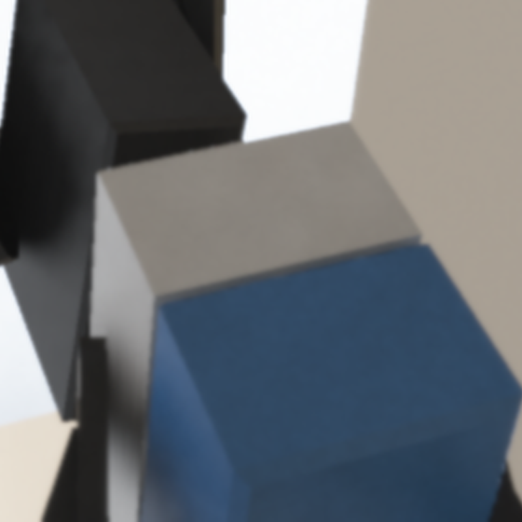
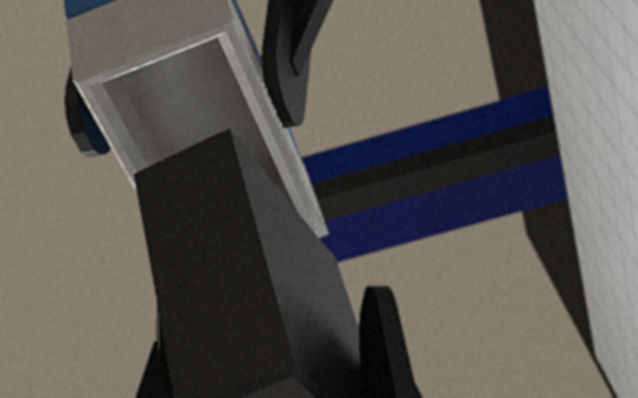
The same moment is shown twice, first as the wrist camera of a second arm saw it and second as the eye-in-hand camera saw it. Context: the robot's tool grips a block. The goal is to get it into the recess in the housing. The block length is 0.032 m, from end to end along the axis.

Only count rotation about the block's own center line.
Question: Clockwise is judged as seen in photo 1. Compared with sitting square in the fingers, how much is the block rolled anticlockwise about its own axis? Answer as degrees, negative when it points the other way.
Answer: -31
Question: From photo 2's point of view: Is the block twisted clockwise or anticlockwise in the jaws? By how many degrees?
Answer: 31° anticlockwise
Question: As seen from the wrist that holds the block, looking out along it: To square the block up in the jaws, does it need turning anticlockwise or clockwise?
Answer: Clockwise
